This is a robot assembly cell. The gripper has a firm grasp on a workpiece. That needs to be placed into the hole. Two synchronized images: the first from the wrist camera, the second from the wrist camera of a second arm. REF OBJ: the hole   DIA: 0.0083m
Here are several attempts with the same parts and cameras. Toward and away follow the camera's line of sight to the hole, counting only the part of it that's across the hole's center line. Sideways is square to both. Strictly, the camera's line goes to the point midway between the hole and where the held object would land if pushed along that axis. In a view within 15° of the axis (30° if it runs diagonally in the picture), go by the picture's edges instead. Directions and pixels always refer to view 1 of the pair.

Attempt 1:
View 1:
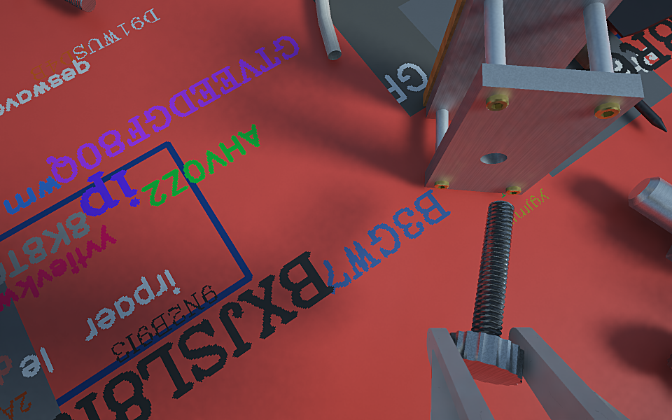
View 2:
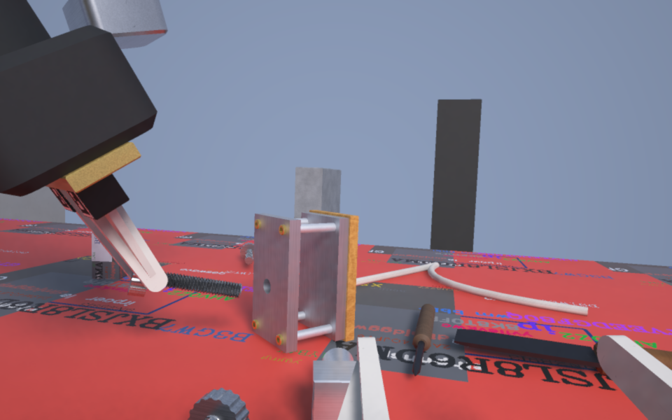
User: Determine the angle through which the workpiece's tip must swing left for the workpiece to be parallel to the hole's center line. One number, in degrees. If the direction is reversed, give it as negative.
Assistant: 7
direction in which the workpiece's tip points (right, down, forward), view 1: [0.30, -0.82, 0.50]
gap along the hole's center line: 16.8 mm

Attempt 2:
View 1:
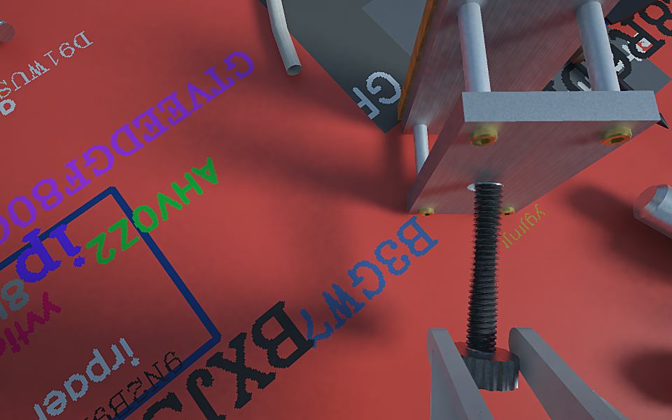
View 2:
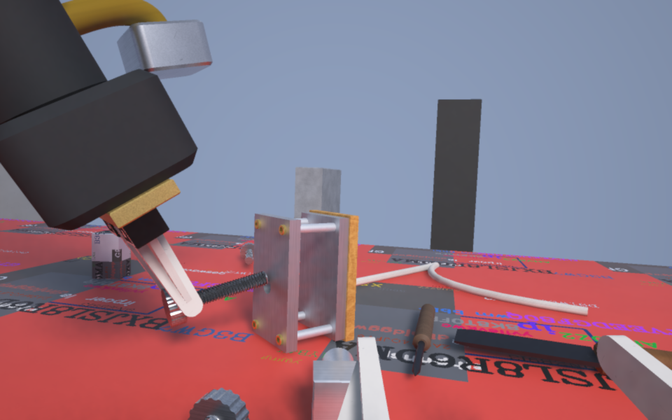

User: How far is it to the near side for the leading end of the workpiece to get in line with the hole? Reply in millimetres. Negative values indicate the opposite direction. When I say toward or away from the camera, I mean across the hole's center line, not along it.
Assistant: -4.5

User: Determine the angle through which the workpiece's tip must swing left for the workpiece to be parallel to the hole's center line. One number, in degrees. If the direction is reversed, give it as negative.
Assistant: 9
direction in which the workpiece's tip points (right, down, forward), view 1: [0.08, -0.99, 0.08]
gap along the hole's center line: 1.2 mm

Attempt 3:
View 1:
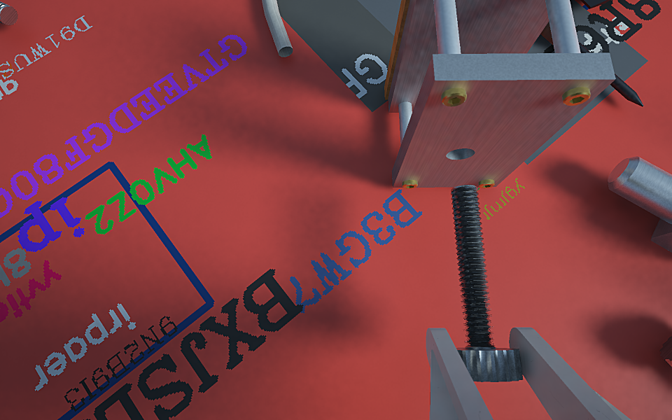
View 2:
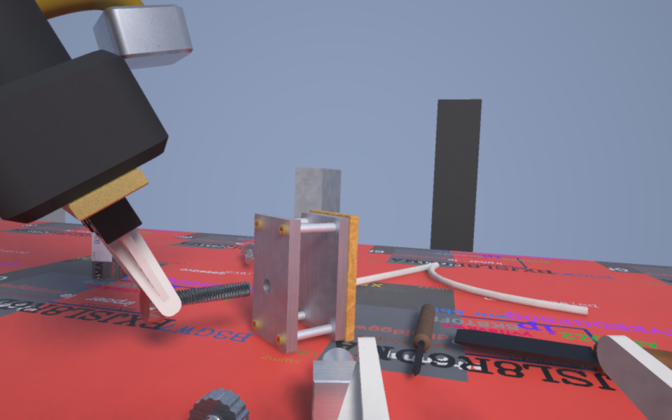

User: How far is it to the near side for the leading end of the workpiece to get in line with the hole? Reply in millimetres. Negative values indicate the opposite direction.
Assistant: 0.0

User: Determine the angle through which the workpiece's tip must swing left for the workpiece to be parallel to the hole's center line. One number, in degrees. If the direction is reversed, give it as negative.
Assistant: 0
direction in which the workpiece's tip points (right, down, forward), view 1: [-0.01, -0.96, 0.28]
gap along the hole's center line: 11.1 mm

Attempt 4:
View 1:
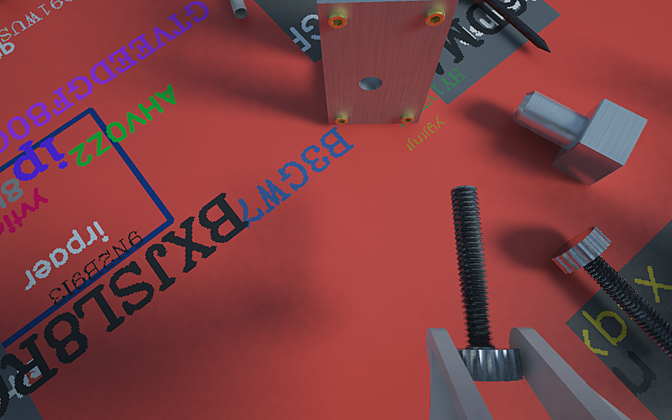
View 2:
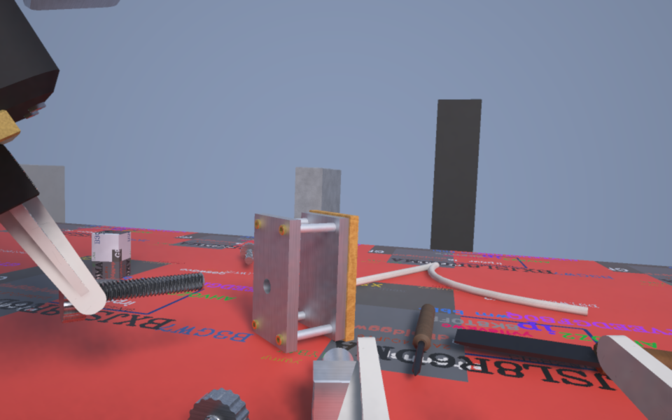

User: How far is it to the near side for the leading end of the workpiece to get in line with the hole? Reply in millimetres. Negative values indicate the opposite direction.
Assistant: -8.8

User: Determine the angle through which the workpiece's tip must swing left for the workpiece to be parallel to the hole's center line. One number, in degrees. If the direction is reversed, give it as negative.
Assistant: 0
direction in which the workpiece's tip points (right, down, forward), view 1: [-0.01, -0.96, 0.29]
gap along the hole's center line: 45.8 mm

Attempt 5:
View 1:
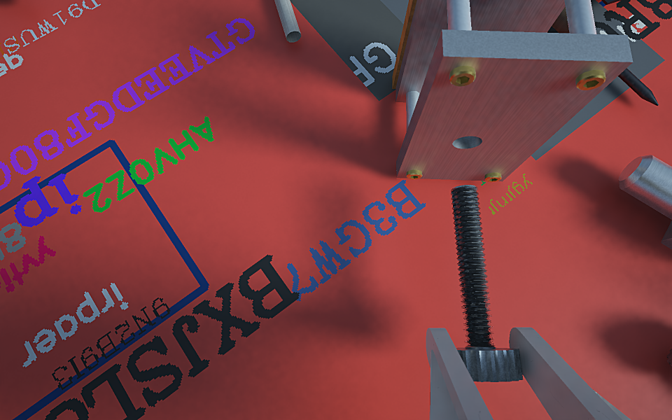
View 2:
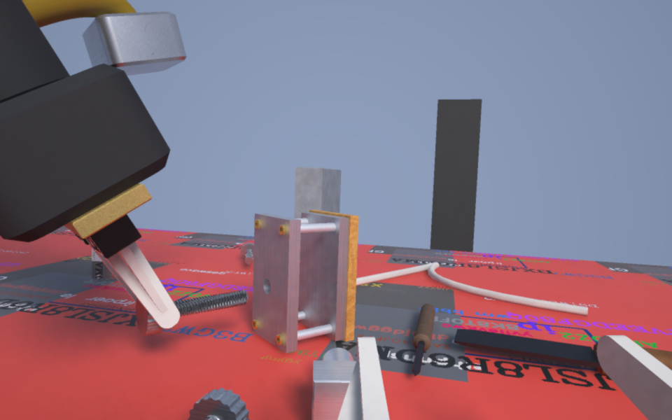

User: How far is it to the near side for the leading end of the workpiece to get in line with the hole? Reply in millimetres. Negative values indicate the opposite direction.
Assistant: 4.1

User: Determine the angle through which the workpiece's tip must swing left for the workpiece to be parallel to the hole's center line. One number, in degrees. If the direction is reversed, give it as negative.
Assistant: -2
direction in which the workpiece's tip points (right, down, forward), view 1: [-0.01, -0.96, 0.28]
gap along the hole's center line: 12.9 mm
